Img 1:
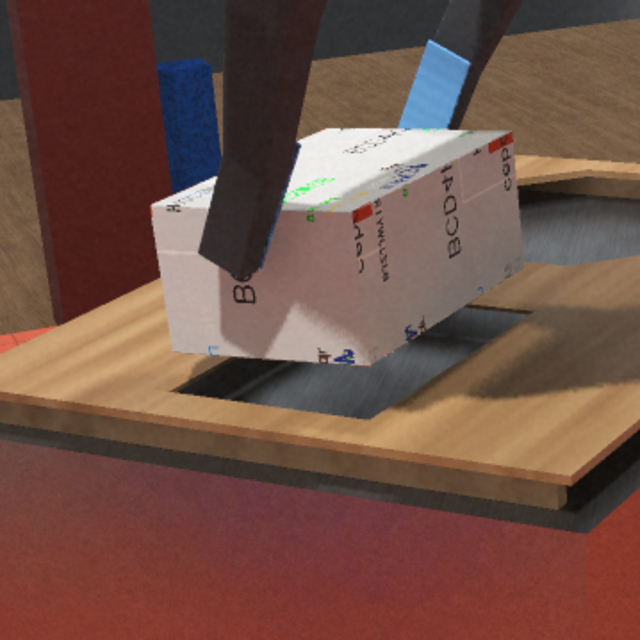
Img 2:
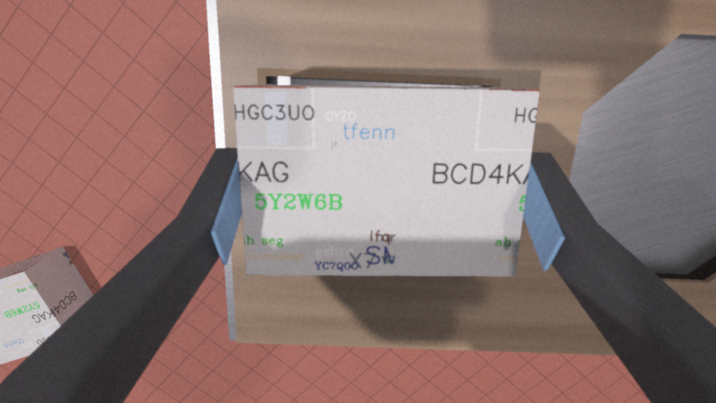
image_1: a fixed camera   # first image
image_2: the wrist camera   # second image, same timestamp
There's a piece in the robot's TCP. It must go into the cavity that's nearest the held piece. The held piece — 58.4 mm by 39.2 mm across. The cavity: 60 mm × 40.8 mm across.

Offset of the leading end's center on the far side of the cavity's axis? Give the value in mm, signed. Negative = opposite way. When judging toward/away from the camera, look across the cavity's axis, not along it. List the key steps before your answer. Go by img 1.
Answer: Img 1: leading end at [355, 308], cavity at [358, 345]
Img 2: leading end at [376, 163], cavity at [375, 157]
Let g be the gap along the axis, d the offset away from img 1's camera, and s the offset to the right in img 1
s ≈ 0.2 mm
In img 1 it looks 6.6 mm out along the axis: 0.95 g + 0.32 d = 6.6
In img 2 it looks 0.2 mm across the axis (right is positive): 0.94 d + 0.33 s = 0.2
Solving: g = 6.9 mm, d = 0.1 mm
Answer: 0.1
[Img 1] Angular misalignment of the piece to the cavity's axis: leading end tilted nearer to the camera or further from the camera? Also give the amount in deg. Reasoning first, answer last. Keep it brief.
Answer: Leading end at [355, 308]
20 mm back along its center line: [342, 199]
If it were straight, that would be at [346, 200]
The difference has a component of 0.9 px further from the camera
At about 1.46 px/mm, that's 0.9 / 1.46 = 0.6 mm
Its rear end leans asin(0.6 / 20) = 2° that way, so its leading end points nearer to the camera
Answer: Nearer, 2°
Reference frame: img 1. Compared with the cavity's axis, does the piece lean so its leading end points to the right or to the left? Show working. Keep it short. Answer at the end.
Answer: Leading end at [355, 308]
20 mm back along its center line: [342, 199]
If it were straight, that would be at [346, 200]
The difference has a component of 3.4 px to the left
At about 5.7 px/mm, that's 3.4 / 5.7 = 0.6 mm
Its rear end leans asin(0.6 / 20) = 2° that way, so its leading end points to the right
Answer: Right
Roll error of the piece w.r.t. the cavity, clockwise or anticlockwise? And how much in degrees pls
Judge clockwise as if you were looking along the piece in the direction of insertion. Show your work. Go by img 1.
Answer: Across its leading end, its midline runs from [263, 303] to [452, 314]
Matched to the cavity, that would run from [265, 302] to [450, 315]
So it's rolled about 2° anticlockwise
Answer: Anticlockwise, 2°
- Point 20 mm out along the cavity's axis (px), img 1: [348, 238]
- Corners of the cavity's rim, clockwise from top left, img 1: [167, 387], [349, 286], [534, 307], [368, 415]
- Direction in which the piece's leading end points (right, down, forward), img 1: [0.09, 0.92, 0.37]
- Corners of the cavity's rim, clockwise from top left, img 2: [265, 76], [492, 86], [472, 229], [269, 221]
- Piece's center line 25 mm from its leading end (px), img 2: [383, 187]
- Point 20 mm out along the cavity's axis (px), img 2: [378, 176]
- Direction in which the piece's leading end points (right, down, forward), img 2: [-0.01, -0.28, 0.96]
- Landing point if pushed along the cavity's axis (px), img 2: [375, 157]
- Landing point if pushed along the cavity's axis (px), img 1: [359, 345]
